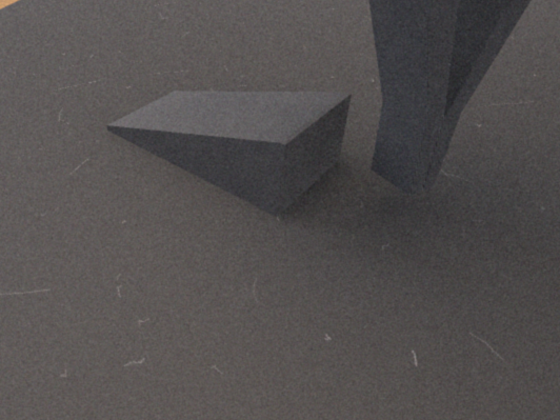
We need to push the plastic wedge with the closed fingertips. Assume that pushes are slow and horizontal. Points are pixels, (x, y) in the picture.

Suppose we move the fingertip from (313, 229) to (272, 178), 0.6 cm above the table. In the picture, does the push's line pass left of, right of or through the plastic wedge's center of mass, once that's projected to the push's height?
Through it

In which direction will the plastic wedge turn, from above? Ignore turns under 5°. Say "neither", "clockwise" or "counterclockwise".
neither
